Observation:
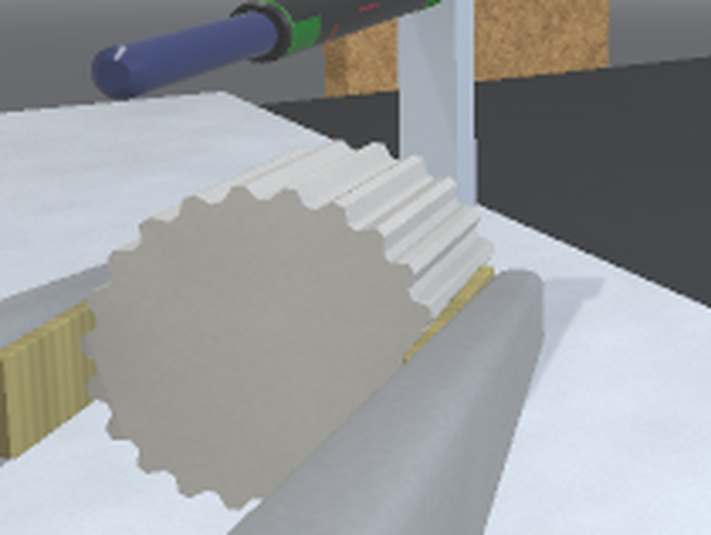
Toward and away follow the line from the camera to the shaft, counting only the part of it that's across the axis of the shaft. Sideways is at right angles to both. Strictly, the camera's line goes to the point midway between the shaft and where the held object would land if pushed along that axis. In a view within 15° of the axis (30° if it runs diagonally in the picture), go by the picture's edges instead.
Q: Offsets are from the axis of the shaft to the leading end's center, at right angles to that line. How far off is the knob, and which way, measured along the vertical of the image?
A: 34.2 mm toward the bottom
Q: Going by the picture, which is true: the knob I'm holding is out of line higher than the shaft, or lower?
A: lower
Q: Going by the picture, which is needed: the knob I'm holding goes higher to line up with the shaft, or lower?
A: higher
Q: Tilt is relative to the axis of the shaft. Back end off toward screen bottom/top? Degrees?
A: Toward screen top, 2°
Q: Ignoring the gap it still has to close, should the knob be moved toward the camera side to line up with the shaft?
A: No
